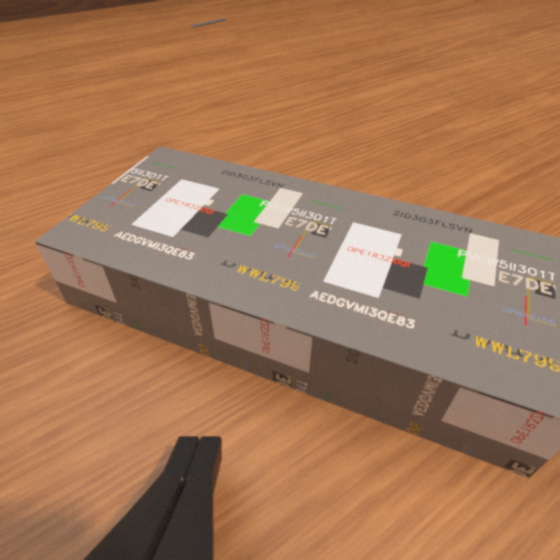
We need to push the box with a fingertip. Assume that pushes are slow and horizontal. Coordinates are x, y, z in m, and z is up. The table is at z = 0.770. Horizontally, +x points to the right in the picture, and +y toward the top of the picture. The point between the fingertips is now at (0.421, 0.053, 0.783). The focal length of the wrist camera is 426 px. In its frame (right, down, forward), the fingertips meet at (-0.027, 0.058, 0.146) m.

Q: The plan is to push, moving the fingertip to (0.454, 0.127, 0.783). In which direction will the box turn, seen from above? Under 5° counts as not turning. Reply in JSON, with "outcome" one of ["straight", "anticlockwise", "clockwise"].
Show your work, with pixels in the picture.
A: The push goes from (200, 447) to (291, 291).
In the picture, it goes mostly up.
The center of mass is at (301, 273). Projected to the push's height, it's at (301, 283).
The push's line passes through the center of mass.
Pushing up, through the center of mass, slides it with almost no turn.
Answer: {"outcome": "straight"}
